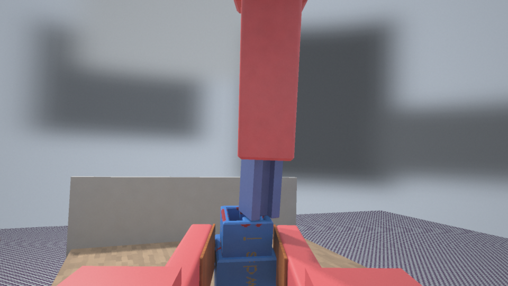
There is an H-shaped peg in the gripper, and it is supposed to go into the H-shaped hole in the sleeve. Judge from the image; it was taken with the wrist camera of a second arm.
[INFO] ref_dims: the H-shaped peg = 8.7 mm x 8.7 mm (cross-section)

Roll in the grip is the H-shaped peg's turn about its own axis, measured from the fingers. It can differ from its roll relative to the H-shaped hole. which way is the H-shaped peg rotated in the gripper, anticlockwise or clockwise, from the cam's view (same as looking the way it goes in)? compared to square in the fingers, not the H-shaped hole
anticlockwise

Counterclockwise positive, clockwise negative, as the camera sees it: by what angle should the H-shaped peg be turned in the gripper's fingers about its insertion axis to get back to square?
-27°

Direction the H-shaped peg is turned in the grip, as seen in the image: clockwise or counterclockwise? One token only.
counterclockwise

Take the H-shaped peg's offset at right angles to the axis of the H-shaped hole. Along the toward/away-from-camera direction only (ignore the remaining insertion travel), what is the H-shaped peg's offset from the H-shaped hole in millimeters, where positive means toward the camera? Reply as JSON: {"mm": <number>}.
{"mm": 1.2}

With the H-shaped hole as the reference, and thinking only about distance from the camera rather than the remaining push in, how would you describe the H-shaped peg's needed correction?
Further from the camera

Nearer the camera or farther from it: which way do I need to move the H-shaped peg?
Farther from it.

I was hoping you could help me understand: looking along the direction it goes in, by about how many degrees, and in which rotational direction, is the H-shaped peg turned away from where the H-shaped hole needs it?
17° counterclockwise

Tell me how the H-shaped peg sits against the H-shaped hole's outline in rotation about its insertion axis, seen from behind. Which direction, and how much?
Counterclockwise, 17 degrees

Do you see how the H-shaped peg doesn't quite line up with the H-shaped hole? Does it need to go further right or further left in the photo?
It needs to go further left.

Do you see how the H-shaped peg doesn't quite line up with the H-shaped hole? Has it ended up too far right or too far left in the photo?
It's ended up too far right.

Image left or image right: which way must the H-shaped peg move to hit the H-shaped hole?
Image left
